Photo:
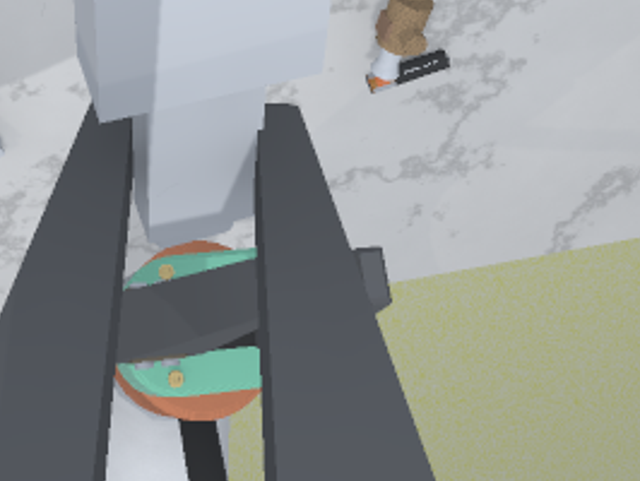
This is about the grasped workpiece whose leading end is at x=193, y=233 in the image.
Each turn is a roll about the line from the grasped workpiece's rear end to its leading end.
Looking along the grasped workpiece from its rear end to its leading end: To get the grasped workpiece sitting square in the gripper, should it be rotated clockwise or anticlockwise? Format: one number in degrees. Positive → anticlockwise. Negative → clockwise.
-19.8
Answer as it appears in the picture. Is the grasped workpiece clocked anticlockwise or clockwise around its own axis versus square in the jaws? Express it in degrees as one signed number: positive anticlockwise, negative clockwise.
+19.8
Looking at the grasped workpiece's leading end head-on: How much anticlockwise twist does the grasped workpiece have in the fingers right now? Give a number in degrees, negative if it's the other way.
-19.8
